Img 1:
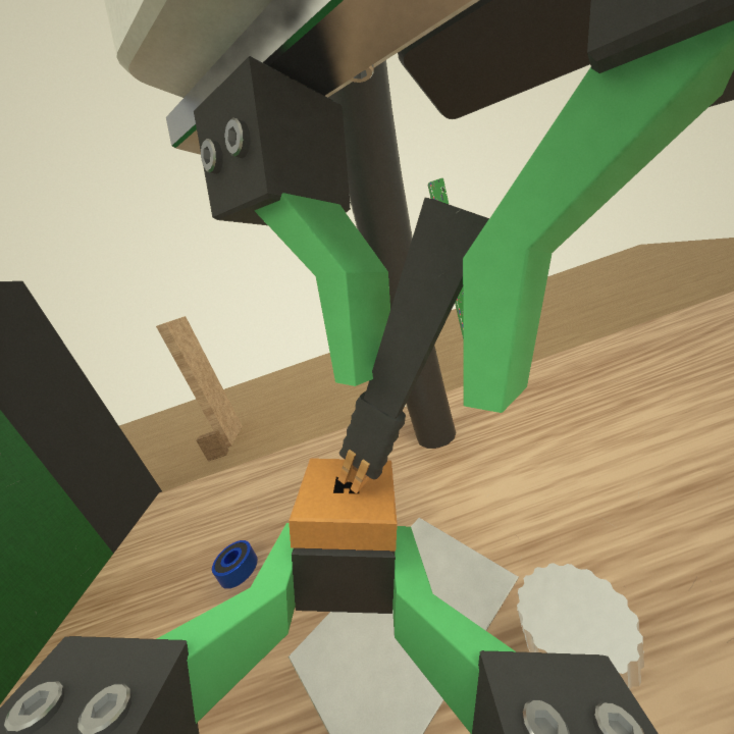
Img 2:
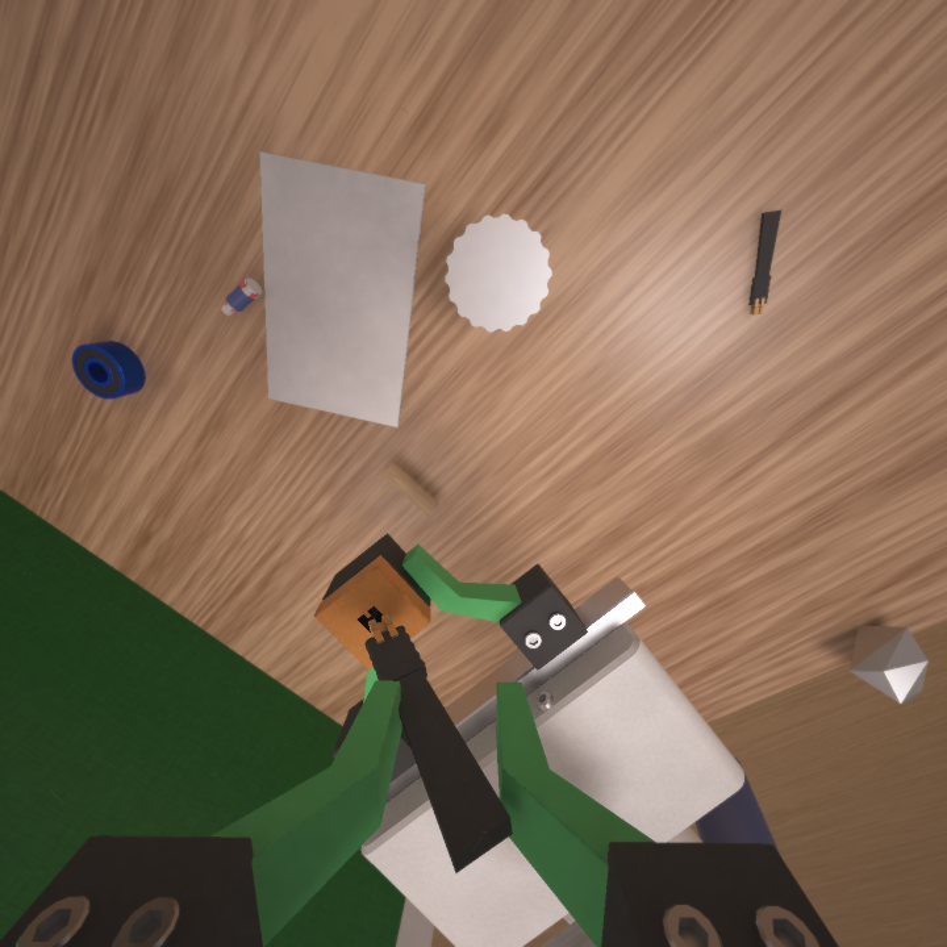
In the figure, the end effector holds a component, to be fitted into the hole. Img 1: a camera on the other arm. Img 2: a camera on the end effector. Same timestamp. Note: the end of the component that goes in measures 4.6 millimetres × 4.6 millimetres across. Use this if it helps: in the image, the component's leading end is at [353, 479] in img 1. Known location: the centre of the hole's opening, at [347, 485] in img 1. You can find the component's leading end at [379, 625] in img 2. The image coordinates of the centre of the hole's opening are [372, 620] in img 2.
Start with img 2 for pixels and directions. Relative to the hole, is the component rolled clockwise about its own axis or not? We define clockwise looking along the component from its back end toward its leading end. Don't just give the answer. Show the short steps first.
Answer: Across its leading end, its midline runs from [369, 629] to [389, 621]
Matched to the hole, that would run from [372, 633] to [387, 618]
So it's rolled about 29° clockwise
Answer: yes
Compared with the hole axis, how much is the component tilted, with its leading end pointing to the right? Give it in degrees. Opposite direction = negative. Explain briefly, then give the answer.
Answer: Leading end at [379, 625]
50 mm back along its center line: [481, 840]
If it were straight, that would be at [324, 877]
The difference has a component of 150.4 px to the right
At about 8.46 px/mm, that's 150.4 / 8.46 = 17.8 mm
Its back end leans asin(17.8 / 50) = 21° that way, so its leading end points to the left
Answer: -21
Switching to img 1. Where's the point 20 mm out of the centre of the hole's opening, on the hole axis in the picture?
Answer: [346, 394]
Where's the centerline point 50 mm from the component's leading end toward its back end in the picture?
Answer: [457, 213]
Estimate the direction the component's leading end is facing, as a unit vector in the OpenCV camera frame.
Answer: [-0.27, 0.81, 0.52]
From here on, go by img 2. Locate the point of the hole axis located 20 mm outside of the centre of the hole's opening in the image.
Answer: [358, 678]
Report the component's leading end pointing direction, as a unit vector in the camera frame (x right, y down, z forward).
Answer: [-0.45, -0.21, 0.87]
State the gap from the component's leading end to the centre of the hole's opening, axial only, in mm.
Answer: 2.2 mm
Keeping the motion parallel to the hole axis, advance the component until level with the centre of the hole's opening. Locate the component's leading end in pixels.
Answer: [380, 620]
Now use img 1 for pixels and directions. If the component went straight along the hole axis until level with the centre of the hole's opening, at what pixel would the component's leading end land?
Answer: [353, 489]
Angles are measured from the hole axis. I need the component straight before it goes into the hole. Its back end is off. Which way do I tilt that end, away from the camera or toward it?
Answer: Away from the camera.
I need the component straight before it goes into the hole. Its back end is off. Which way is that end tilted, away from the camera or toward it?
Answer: Toward the camera.
